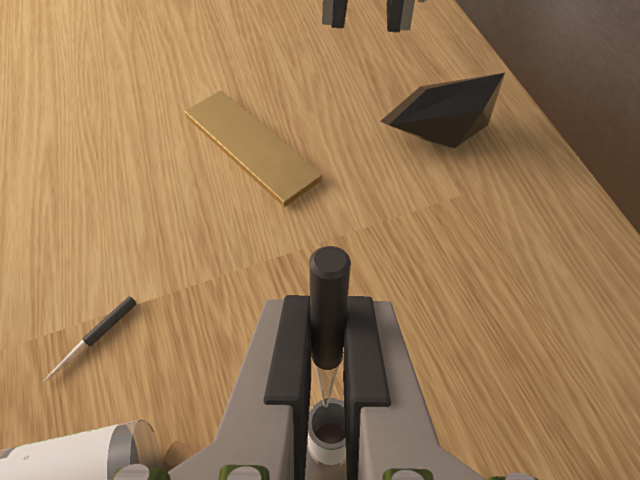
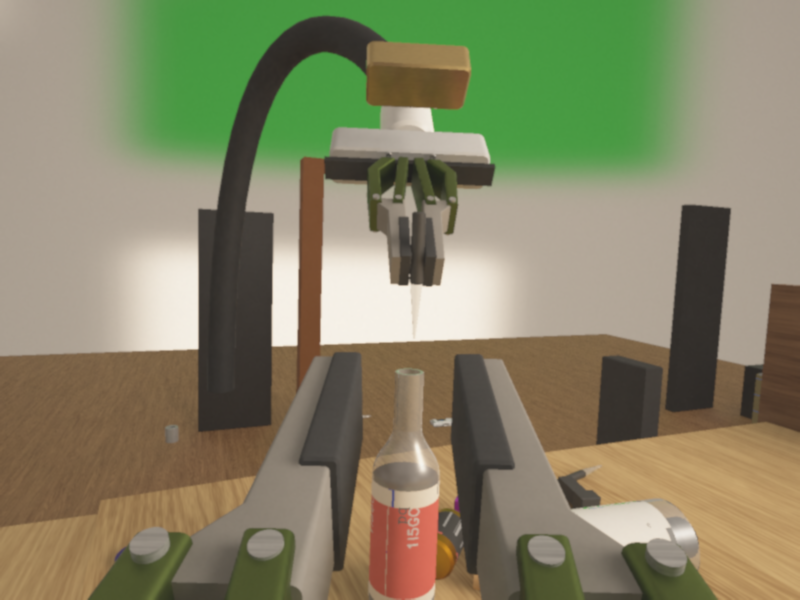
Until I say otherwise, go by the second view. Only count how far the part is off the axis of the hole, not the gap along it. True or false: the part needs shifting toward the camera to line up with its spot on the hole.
False

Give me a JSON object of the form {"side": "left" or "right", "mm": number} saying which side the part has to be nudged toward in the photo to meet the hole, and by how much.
{"side": "left", "mm": 2.1}

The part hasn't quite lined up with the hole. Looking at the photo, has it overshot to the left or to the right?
It has overshot to the right.

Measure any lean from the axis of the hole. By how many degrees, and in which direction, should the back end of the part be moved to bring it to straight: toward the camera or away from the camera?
7°, away from the camera
